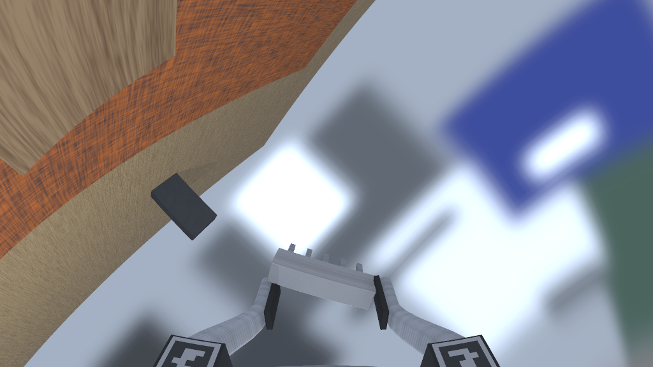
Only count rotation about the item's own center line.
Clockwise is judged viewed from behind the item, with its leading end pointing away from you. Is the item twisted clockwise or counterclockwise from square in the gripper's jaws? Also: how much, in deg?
clockwise, 16°

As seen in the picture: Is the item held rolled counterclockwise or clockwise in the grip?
clockwise
